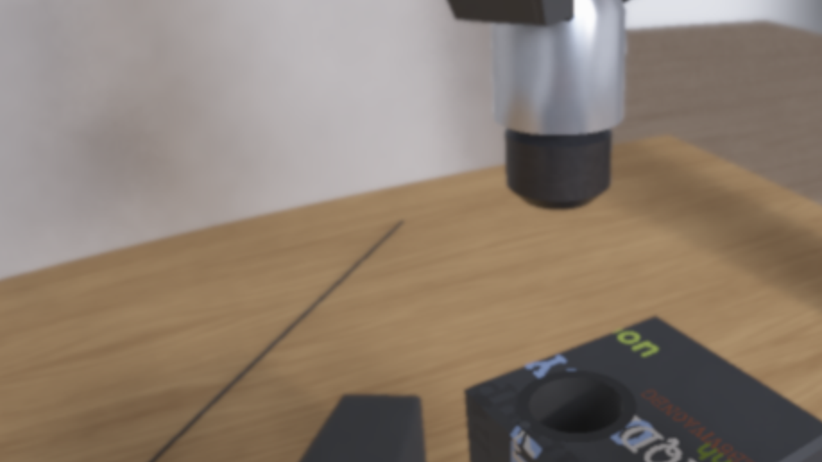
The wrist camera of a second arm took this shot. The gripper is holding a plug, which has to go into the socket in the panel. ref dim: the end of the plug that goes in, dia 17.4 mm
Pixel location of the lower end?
[558, 196]
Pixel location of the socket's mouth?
[576, 404]
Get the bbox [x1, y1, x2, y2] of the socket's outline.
[529, 377, 623, 433]
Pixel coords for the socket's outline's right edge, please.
[623, 404]
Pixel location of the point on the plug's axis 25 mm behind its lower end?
[558, 48]
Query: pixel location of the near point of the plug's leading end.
[557, 210]
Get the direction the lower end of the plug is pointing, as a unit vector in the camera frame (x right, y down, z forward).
[0.01, 0.88, 0.48]
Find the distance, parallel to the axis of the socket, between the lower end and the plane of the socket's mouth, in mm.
42.8 mm
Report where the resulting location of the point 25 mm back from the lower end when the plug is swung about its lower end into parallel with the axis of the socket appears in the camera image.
[558, 48]
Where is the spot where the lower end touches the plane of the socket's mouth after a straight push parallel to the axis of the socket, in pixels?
[557, 404]
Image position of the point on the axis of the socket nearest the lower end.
[579, 196]
